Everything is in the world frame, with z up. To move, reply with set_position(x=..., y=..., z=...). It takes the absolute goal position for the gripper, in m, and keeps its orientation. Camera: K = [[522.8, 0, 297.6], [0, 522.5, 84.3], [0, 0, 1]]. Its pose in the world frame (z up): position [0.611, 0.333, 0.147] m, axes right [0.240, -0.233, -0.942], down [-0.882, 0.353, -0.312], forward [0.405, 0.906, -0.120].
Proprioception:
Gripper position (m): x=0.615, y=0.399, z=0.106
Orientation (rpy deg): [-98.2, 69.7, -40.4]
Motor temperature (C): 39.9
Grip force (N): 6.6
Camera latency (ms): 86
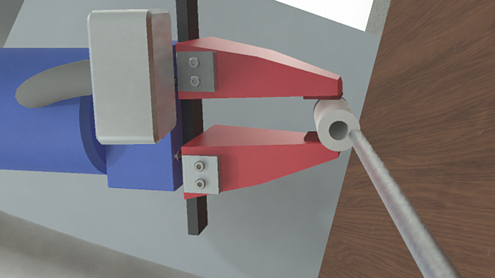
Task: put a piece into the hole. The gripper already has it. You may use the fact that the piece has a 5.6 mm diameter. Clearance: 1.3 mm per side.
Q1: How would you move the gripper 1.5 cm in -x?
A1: set_position(x=0.600, y=0.399, z=0.106)
